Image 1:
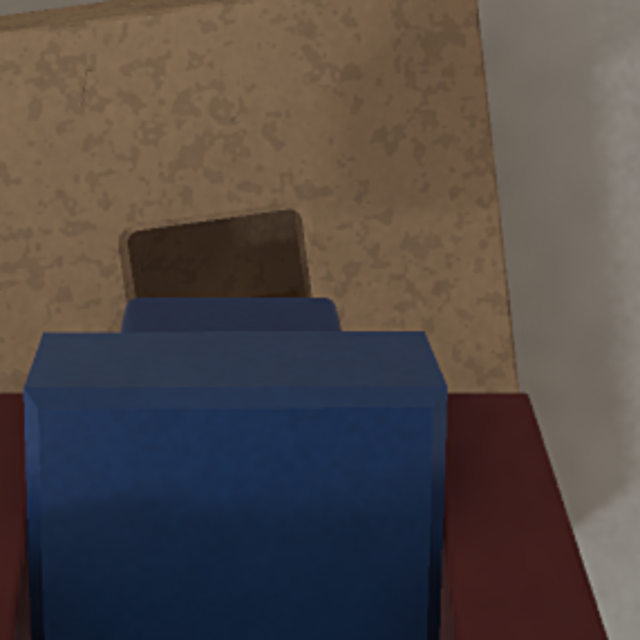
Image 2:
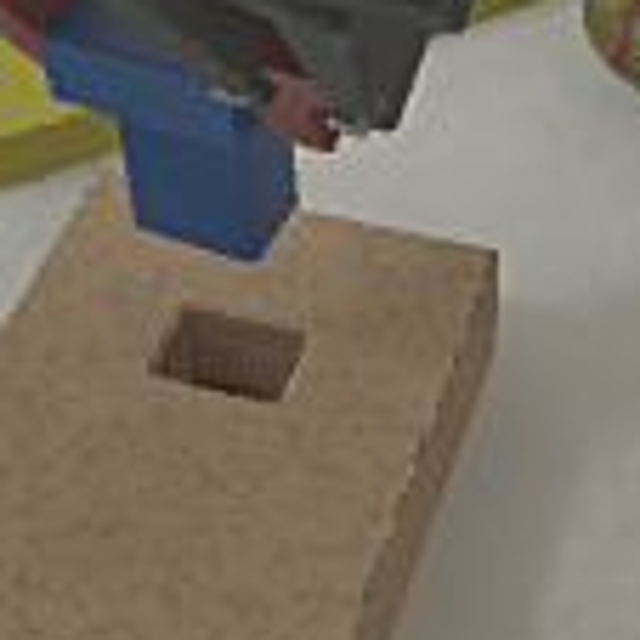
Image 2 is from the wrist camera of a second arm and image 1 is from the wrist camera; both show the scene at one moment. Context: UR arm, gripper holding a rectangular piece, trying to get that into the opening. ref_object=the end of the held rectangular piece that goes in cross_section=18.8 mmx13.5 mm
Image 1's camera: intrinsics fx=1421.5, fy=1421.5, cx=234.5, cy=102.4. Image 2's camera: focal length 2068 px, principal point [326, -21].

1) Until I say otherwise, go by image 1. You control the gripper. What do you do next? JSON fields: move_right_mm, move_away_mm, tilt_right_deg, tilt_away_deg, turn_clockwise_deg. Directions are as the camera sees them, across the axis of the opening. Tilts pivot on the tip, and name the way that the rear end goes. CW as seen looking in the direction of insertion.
{"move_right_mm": 0.0, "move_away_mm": 0.0, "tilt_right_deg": 1, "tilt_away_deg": -1, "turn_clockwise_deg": -8}
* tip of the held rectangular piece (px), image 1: [230, 370]
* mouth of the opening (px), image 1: [222, 283]
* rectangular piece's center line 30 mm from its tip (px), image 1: [234, 531]
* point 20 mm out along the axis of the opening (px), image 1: [227, 344]
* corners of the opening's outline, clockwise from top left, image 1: [125, 234], [301, 209], [317, 331], [143, 356]
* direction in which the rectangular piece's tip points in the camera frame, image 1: [-0.01, -0.18, 0.98]
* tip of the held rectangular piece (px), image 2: [217, 212]
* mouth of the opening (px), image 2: [231, 350]
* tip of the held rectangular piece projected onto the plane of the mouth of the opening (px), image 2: [231, 350]
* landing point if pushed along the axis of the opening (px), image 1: [222, 283]
